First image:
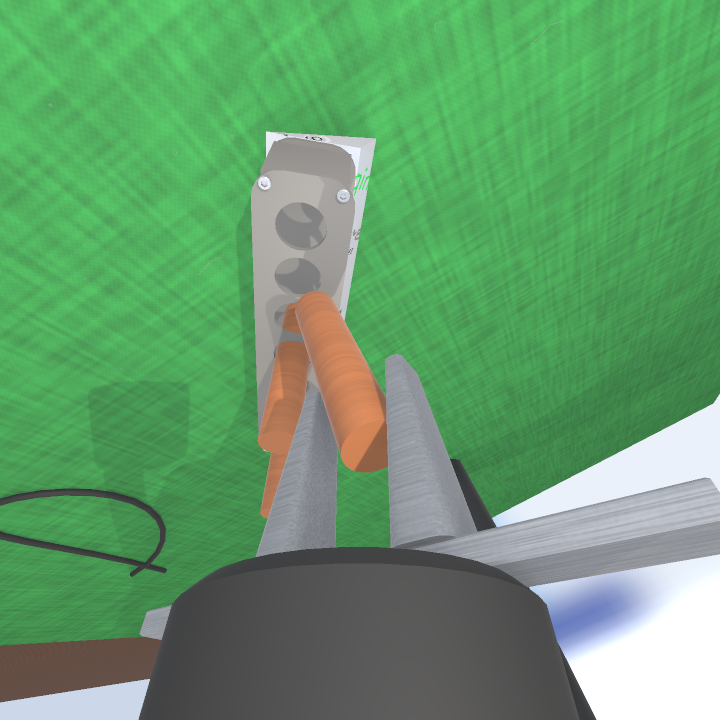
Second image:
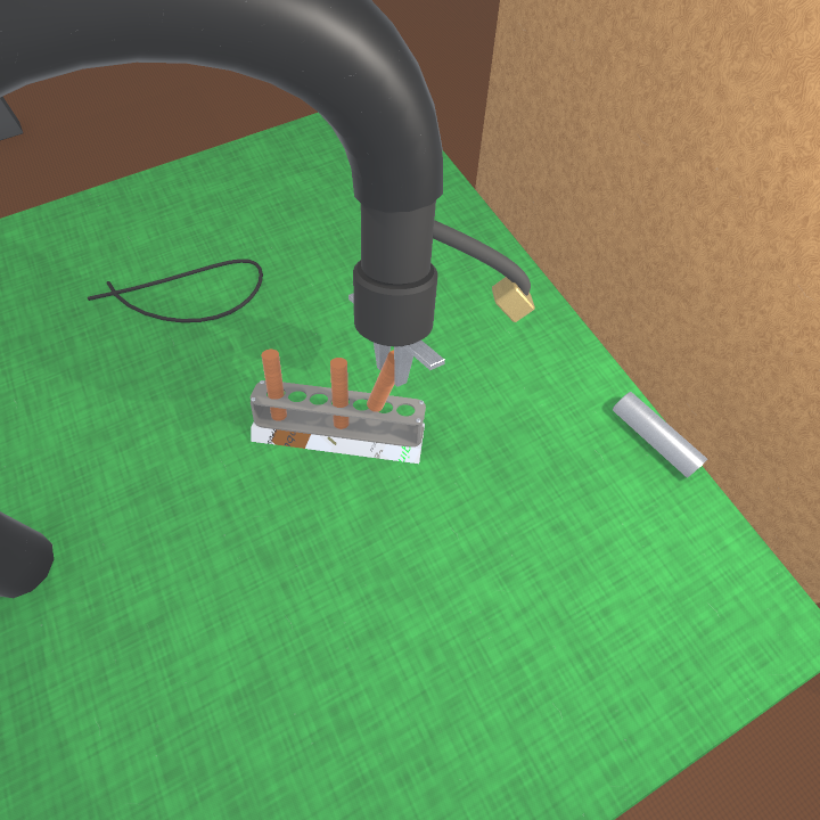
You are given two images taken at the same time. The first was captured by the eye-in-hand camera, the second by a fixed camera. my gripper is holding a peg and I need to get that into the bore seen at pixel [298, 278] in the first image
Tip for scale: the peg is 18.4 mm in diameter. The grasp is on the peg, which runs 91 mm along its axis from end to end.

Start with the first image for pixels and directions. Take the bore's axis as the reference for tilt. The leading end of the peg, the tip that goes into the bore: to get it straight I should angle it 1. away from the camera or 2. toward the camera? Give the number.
2
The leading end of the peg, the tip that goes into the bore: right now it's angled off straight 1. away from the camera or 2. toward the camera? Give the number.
1
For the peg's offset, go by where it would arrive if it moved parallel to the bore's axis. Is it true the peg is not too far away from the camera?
No
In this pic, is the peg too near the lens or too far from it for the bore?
Too far
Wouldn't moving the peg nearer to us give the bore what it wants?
Yes
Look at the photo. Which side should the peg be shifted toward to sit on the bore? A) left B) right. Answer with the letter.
A
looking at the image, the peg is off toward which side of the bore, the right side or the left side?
the right side
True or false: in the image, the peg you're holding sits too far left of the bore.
False
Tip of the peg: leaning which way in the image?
Left
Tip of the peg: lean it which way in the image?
Right
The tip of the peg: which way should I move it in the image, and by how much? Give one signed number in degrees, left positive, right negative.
-12.1°
